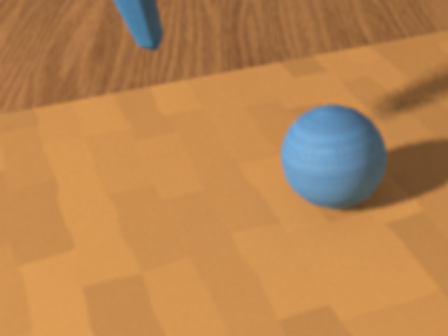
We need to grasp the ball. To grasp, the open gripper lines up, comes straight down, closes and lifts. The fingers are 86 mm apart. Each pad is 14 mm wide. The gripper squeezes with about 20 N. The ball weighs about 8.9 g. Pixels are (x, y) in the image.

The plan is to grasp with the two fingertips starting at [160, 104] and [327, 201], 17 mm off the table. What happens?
A finger catches its edge, and pushes it aside.
